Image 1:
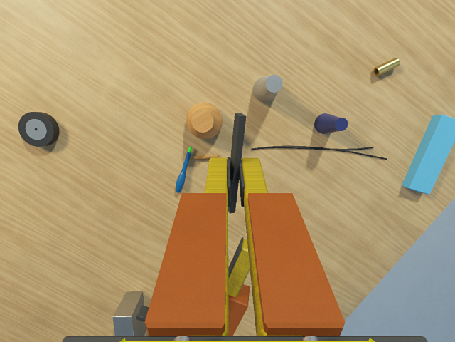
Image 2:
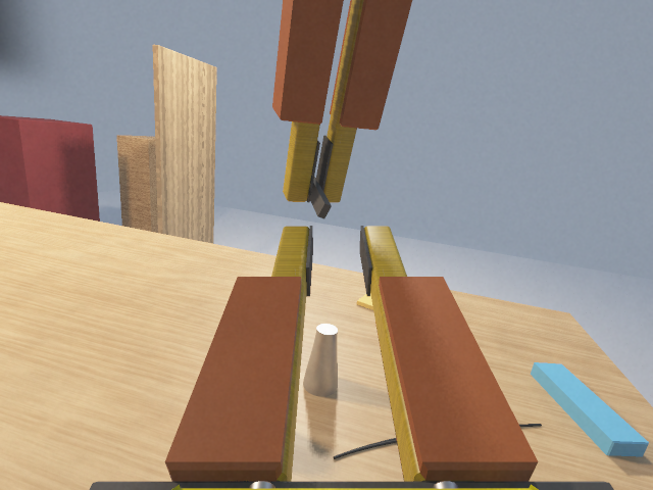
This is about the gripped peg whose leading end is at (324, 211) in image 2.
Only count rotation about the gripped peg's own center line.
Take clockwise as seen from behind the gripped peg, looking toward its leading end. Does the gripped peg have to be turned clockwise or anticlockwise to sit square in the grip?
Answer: Clockwise
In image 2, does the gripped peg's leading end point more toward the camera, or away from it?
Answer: Toward
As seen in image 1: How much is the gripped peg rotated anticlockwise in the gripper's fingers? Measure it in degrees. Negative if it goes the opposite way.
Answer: 18
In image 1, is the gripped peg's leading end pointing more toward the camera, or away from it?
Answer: Away
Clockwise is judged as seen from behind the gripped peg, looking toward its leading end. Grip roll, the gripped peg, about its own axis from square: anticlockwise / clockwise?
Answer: Anticlockwise
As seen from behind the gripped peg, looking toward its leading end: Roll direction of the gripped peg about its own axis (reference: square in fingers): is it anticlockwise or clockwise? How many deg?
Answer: 18° anticlockwise
